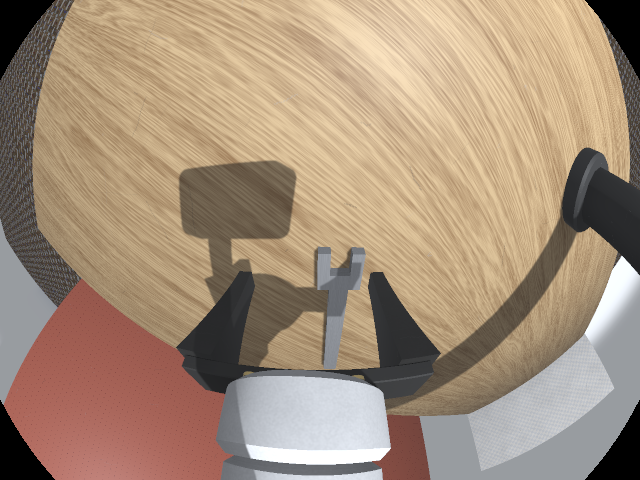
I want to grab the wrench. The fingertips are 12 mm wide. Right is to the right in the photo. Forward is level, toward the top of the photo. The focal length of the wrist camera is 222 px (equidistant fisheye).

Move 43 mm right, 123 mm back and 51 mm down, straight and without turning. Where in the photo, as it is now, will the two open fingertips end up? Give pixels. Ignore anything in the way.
(324, 330) and (383, 328)

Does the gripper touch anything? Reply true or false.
true
